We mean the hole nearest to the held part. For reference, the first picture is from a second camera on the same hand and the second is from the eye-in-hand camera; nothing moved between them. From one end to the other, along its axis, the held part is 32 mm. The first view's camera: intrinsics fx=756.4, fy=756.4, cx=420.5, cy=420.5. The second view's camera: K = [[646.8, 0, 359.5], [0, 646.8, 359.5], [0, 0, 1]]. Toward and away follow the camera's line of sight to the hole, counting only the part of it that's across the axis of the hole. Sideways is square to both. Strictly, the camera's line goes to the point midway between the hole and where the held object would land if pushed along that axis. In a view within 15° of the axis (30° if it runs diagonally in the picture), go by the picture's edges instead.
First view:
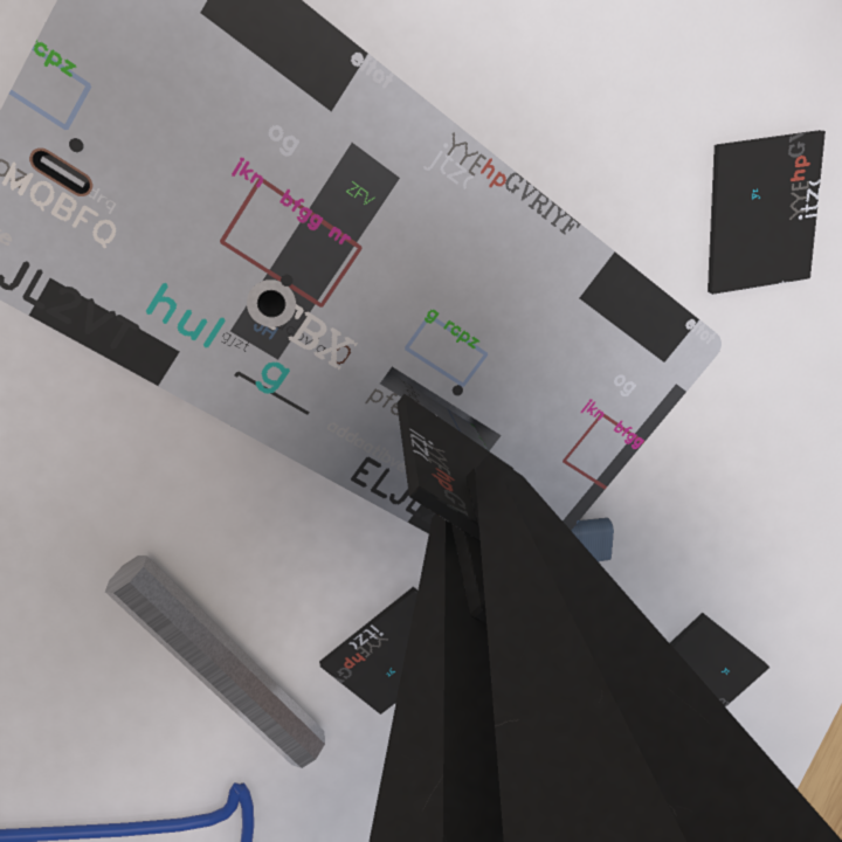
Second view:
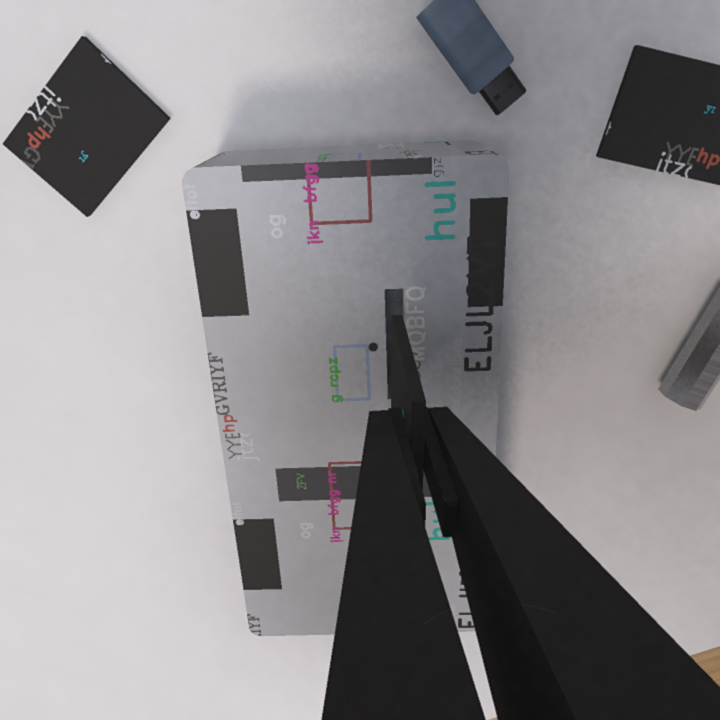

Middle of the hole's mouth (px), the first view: [442, 410]
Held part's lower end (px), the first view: [456, 435]
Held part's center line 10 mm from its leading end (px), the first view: [464, 462]
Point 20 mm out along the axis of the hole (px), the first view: [466, 456]
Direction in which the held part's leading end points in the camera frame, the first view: [-0.08, -0.40, 0.91]
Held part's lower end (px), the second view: [396, 369]
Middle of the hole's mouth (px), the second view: [395, 346]
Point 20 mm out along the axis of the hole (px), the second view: [399, 386]
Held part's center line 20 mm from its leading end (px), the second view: [408, 424]
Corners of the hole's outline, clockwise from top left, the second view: [384, 289], [403, 288], [405, 398], [387, 399]
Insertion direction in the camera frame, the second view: [0.01, -0.40, 0.91]
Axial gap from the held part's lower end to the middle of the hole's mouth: 12.1 mm
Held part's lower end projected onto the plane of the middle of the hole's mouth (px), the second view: [394, 346]
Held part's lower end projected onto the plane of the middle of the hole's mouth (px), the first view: [442, 409]

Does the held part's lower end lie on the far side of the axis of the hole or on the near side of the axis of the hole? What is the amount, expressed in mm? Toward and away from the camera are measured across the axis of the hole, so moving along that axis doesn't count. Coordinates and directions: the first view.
0.2 mm to the near side

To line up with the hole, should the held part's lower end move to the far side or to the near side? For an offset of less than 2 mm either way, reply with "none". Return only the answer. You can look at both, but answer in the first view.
none

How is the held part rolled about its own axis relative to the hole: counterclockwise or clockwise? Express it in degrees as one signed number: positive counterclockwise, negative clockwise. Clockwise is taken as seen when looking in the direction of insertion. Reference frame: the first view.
-1

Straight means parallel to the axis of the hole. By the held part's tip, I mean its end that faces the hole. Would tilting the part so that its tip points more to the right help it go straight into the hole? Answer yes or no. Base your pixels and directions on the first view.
no

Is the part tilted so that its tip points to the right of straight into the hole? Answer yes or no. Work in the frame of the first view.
yes

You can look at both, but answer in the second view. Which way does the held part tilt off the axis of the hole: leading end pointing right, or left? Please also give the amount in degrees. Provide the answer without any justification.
3 degrees left

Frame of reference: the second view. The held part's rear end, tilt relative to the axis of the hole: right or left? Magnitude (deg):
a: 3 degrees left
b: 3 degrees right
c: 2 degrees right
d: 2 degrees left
b
